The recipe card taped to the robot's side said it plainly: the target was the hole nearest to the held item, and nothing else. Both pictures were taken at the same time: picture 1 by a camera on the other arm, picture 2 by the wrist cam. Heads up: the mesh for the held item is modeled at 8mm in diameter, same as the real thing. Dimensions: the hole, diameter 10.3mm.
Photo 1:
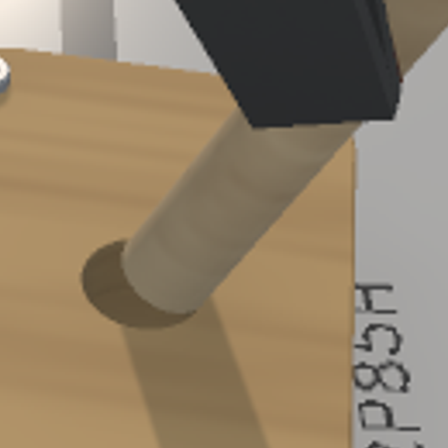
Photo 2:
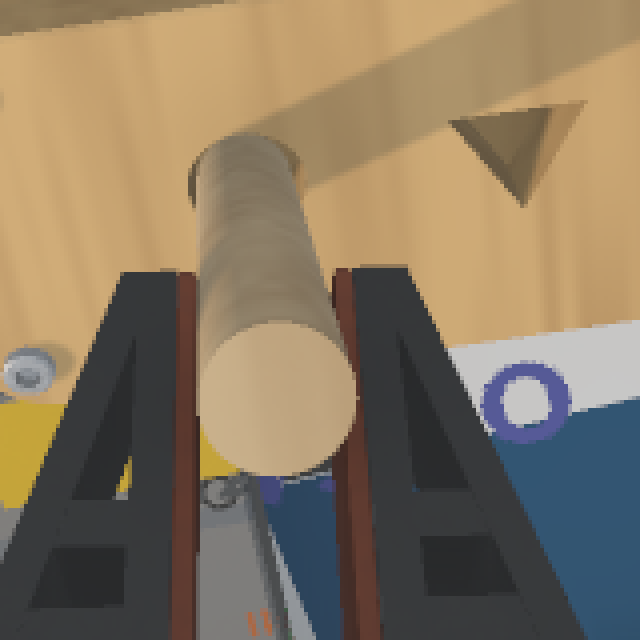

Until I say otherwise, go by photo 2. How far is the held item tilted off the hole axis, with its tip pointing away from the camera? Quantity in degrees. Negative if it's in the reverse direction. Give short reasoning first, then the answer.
If it were straight, the held item would be seen about 36° from end-on
It's seen about 15° from end-on
Its rear end leans 36 - 15 = 21° nearer to the camera, so its tip points further from the camera
So: 21

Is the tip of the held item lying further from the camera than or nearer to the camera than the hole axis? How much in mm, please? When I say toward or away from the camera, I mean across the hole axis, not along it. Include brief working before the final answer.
Photo 2: tip at (244, 179), hole at (247, 184)
Photo 1: tip at (165, 272), hole at (143, 282)
Let g be the gap along the axis, d the offset away from photo 2's camera, and s the offset to the right in photo 2
s ≈ -0.3 mm
In photo 2 it looks -0.4 mm out along the axis: 0.58 g + 0.81 d = -0.4
In photo 1 it looks 1.7 mm across the axis (right is positive): -1.0 d - 0.08 s = 1.7
Solving: g = 1.7 mm, d = -1.7 mm
So: Nearer, 1.7 mm

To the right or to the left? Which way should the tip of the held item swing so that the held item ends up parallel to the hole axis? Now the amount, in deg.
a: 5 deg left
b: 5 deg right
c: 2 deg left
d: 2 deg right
d

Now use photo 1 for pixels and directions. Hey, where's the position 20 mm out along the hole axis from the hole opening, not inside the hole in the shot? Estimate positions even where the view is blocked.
(171, 105)

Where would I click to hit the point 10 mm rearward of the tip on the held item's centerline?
(223, 204)

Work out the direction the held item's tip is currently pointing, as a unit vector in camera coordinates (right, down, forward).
[-0.35, 0.59, 0.73]

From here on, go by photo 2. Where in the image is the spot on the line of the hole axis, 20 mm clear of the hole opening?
(255, 350)

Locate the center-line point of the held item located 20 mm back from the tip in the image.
(255, 254)

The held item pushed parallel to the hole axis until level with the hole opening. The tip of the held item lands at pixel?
(243, 168)

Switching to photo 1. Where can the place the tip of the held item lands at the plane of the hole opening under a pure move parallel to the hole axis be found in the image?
(163, 285)

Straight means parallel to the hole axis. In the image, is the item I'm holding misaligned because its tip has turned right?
No

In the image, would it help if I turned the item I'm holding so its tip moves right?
Yes
